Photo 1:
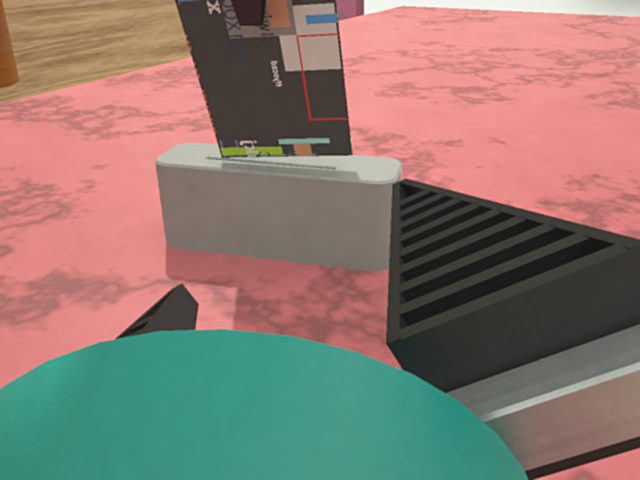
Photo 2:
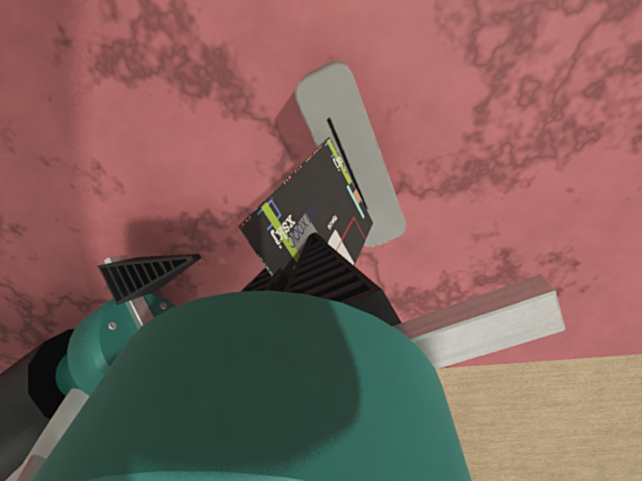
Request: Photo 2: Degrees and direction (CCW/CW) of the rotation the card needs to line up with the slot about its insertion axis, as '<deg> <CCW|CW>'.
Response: 5 CW

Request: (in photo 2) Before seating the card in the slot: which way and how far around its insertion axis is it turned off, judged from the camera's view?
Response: counterclockwise 5°

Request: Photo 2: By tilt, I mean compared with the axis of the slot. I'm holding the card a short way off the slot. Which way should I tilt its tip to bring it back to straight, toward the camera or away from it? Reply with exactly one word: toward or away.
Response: away

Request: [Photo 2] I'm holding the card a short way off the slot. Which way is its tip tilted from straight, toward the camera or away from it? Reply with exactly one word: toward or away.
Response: toward

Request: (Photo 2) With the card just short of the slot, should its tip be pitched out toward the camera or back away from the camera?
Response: Back away from the camera

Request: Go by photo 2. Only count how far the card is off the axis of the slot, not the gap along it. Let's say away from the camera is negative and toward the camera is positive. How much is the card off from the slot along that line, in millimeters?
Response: -7 mm

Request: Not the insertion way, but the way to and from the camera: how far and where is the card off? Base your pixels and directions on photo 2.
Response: 7 mm too far from the camera

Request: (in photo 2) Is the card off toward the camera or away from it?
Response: away

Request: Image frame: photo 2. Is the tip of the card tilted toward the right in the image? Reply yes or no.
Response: yes

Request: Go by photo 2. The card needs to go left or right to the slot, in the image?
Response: Left

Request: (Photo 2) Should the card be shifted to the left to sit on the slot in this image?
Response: Yes
